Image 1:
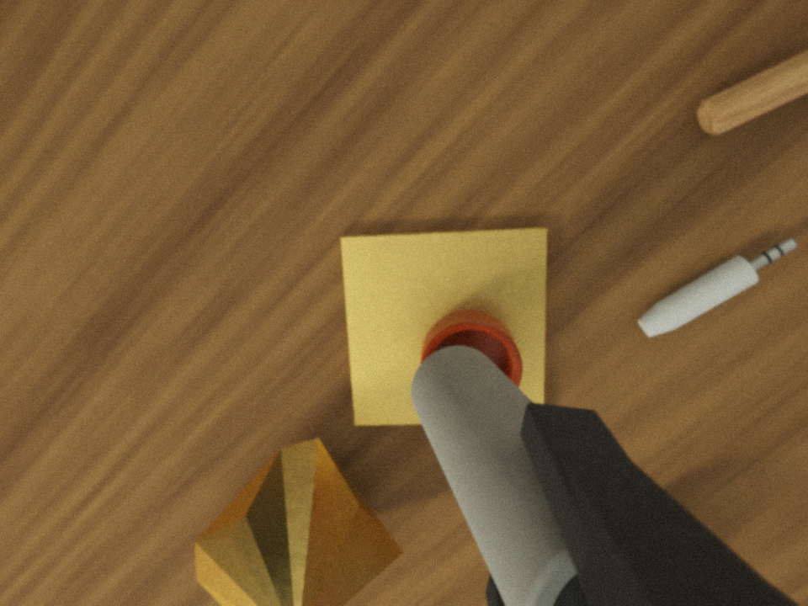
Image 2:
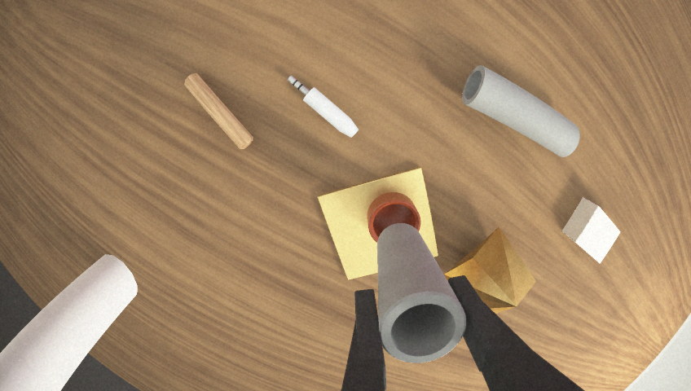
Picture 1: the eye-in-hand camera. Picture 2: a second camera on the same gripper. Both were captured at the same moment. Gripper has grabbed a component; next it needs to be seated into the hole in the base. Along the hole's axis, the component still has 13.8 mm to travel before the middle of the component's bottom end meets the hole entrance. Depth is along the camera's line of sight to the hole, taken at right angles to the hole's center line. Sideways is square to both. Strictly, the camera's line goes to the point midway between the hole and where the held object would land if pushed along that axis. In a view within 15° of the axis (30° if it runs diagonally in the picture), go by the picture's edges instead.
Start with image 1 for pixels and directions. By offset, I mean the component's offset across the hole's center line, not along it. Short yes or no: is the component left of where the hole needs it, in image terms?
Yes

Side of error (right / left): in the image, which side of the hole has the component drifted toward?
Left

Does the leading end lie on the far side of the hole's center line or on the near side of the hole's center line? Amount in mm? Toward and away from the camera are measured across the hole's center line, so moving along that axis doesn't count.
1.0 mm to the near side

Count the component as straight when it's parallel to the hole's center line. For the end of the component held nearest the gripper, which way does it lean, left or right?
right

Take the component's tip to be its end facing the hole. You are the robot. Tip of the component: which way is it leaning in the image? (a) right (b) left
b
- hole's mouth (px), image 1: (471, 370)
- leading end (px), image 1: (455, 388)
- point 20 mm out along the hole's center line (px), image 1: (476, 400)
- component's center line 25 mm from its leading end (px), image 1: (485, 431)
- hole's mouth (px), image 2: (395, 225)
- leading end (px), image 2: (400, 245)
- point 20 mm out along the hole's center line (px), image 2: (400, 243)
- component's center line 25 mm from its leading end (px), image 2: (405, 263)
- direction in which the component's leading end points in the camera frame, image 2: [0.10, -0.13, 0.99]
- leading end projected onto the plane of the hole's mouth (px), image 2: (396, 233)
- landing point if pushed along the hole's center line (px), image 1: (453, 369)
